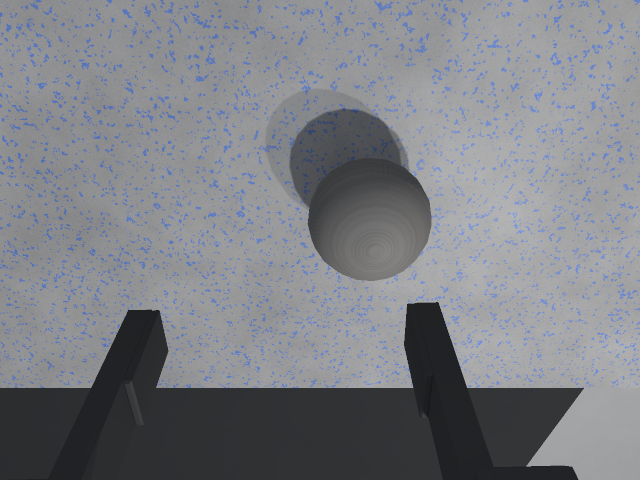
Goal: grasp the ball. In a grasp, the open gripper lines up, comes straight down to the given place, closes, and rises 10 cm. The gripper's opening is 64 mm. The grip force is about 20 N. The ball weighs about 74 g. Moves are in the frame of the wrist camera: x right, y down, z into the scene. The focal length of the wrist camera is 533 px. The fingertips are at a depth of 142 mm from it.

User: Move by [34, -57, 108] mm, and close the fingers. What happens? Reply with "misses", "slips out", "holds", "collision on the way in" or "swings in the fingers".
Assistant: slips out

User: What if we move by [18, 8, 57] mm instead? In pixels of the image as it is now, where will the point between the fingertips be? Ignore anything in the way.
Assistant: [342, 323]

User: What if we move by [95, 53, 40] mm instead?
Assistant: [572, 464]

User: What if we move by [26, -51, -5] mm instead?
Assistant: [384, 132]
